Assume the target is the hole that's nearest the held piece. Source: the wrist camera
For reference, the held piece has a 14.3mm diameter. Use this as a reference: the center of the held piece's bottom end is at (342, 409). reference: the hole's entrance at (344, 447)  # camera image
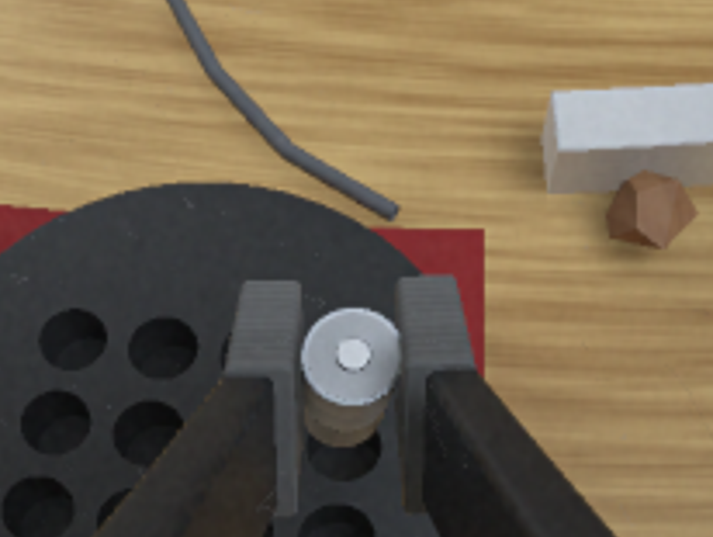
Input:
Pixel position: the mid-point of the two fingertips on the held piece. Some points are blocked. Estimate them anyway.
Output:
(349, 350)
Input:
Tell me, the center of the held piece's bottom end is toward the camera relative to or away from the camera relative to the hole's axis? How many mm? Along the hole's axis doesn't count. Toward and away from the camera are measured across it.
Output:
toward, 0.1 mm
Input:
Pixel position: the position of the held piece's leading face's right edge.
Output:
(382, 407)
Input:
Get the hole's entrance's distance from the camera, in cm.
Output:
23.7 cm
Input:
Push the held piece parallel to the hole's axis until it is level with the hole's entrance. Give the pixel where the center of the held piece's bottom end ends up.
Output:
(343, 447)
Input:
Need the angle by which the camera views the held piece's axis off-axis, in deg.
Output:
9.0°
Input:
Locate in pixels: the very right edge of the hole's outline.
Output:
(381, 445)
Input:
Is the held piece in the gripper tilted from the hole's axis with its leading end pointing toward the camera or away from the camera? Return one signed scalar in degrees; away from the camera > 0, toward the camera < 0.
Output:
+10.7
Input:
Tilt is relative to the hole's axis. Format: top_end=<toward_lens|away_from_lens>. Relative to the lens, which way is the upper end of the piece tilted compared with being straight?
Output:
top_end=toward_lens
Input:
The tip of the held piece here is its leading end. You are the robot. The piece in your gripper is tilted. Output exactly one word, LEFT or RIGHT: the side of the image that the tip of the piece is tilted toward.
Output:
LEFT
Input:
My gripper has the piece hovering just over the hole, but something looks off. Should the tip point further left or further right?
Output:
Further right.
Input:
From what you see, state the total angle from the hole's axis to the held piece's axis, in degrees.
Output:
10.9°
